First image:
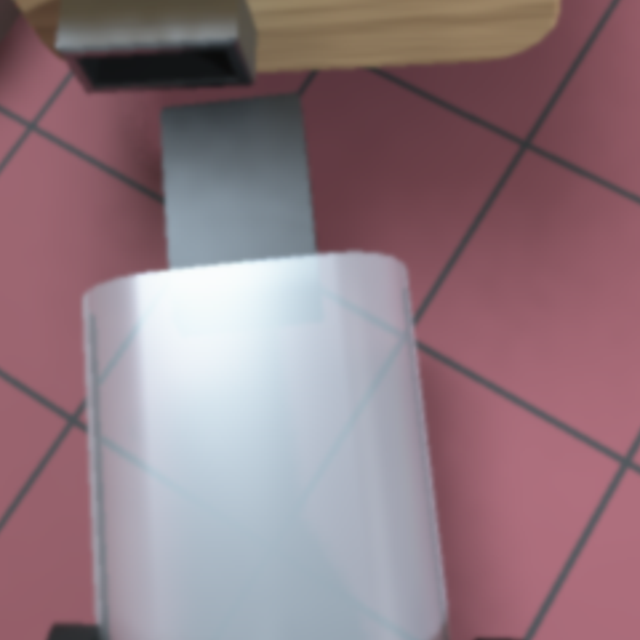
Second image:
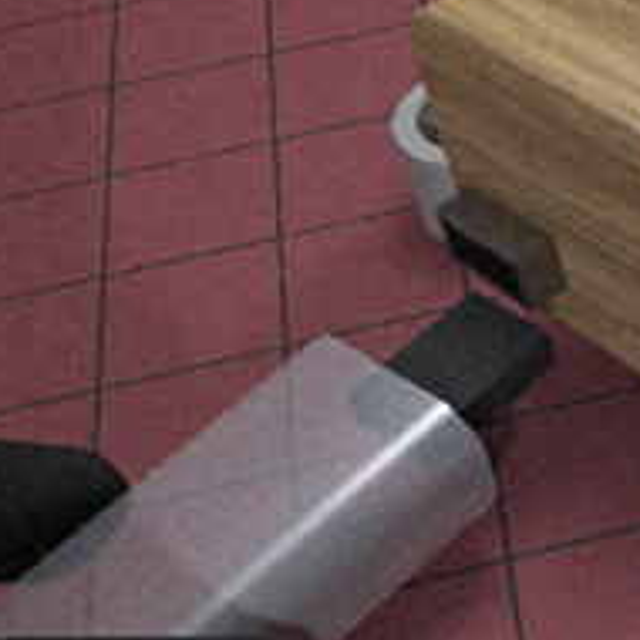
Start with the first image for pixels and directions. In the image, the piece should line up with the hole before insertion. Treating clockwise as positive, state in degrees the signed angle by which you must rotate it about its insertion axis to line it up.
-4.5°

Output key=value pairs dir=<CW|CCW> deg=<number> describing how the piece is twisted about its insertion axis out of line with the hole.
dir=CW deg=4.5

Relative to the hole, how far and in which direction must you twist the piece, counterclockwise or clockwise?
Twist it 4.5° counterclockwise.

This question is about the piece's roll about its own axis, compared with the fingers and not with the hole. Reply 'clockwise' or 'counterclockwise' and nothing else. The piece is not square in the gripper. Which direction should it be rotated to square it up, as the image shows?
clockwise

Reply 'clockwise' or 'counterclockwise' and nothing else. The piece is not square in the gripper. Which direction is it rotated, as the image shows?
counterclockwise

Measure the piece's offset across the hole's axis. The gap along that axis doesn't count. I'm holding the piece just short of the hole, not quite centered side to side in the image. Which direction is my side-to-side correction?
Leftward.

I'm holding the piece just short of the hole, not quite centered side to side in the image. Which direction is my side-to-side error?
Rightward.

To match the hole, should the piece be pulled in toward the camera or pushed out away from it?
Pulled in

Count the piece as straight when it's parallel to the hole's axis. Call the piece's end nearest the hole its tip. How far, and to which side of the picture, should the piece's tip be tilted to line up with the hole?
6.8° to the right

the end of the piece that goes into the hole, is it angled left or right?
left

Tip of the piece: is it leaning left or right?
Left.
